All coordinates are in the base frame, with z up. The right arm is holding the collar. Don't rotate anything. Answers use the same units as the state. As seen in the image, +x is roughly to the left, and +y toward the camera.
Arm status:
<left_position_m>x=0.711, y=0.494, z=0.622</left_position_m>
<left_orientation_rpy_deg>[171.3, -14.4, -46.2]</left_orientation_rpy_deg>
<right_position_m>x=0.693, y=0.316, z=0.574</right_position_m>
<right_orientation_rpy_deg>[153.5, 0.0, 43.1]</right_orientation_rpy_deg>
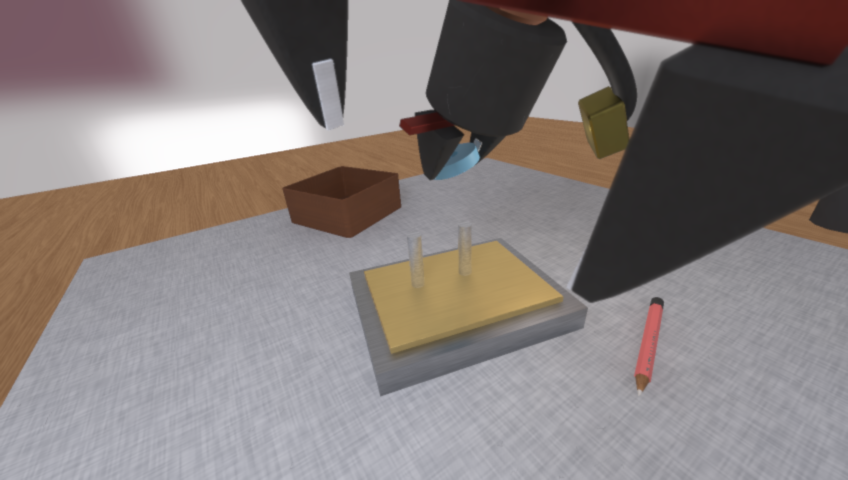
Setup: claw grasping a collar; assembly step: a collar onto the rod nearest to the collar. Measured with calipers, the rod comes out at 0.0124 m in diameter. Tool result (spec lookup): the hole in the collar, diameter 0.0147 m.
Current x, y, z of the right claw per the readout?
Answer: x=0.693, y=0.316, z=0.574

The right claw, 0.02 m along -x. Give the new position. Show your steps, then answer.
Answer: Now at x=0.693, y=0.316, z=0.574
Move by x=-0.020, y=0.000, z=0.000
x: 0.693 - 0.020 = 0.673
y: 0.316 + 0.000 = 0.316
z: 0.574 + 0.000 = 0.574
=> x=0.673, y=0.316, z=0.574
